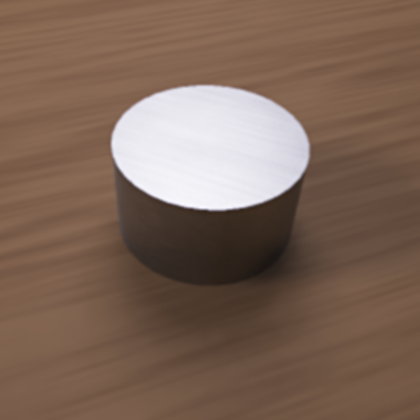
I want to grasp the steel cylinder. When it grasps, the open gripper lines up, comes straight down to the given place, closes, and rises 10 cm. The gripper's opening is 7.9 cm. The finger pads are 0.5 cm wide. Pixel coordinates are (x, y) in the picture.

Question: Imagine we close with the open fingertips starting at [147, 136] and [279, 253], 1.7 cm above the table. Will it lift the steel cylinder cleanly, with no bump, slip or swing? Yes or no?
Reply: Yes
